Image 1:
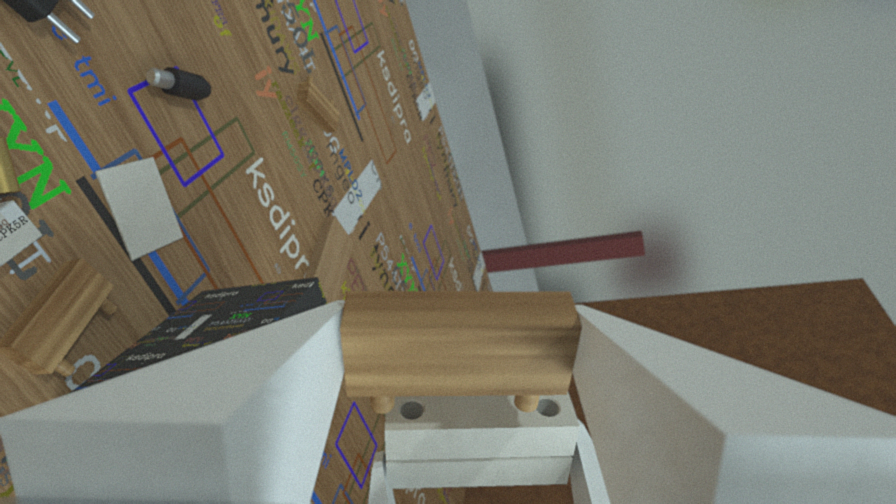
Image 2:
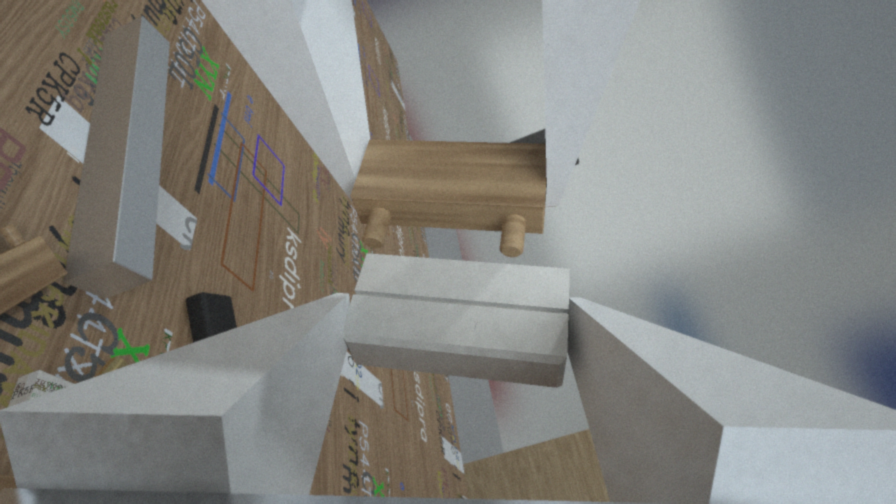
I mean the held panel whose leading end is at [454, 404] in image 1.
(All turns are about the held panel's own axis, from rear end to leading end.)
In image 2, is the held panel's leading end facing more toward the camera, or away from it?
toward

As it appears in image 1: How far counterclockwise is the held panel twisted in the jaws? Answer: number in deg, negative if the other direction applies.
3.1

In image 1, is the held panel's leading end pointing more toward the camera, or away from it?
away
